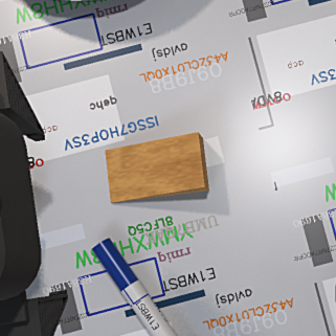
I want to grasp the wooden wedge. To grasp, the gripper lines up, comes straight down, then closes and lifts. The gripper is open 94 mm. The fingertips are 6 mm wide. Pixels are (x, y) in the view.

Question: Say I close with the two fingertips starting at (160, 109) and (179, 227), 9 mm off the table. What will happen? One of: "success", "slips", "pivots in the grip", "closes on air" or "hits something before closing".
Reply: success
